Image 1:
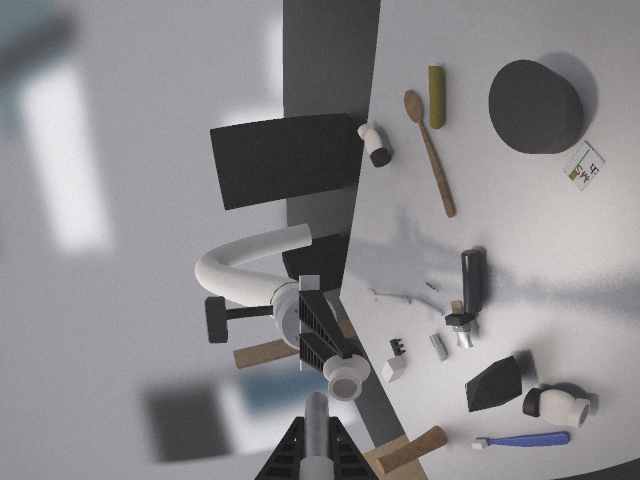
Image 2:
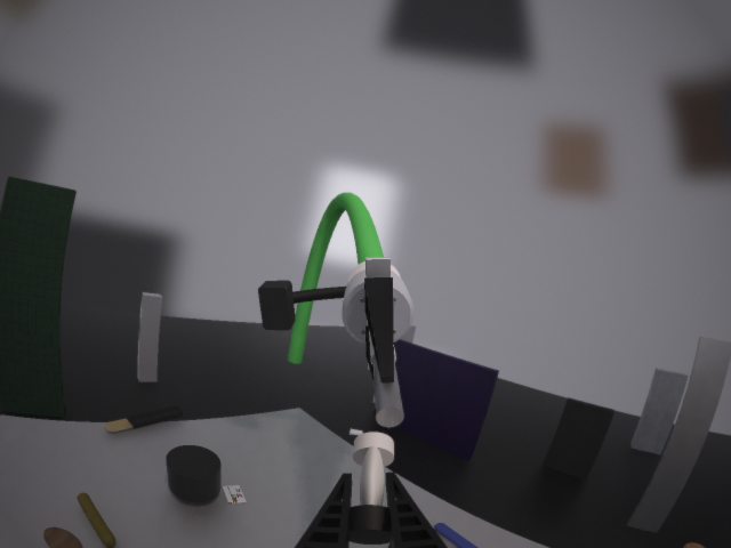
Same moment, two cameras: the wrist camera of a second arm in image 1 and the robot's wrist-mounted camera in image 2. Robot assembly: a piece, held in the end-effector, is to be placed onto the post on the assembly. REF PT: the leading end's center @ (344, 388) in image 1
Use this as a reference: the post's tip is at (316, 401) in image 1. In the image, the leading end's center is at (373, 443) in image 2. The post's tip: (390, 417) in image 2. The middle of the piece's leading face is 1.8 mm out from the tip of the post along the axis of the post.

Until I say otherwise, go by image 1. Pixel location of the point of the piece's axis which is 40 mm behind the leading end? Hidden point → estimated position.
(347, 361)
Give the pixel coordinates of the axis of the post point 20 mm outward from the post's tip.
(316, 387)
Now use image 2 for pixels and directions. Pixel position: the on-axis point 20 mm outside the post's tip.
(392, 442)
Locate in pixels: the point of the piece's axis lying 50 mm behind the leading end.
(370, 520)
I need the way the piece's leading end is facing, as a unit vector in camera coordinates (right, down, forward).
[0.06, -0.40, 0.91]
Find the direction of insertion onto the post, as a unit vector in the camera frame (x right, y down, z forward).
[0.00, -0.27, 0.96]
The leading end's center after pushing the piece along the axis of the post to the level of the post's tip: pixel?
(373, 441)
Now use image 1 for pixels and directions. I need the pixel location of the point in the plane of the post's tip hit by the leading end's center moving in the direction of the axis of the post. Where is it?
(345, 390)
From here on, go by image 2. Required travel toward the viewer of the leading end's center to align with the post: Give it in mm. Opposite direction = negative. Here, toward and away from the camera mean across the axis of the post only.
+18
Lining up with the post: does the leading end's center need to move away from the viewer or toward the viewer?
toward
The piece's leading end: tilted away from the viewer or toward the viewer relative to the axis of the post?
toward
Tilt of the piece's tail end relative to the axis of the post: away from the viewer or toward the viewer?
away
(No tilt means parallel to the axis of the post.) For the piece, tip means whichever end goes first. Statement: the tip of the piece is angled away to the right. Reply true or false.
true
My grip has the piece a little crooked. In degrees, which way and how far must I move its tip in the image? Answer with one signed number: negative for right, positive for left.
4°
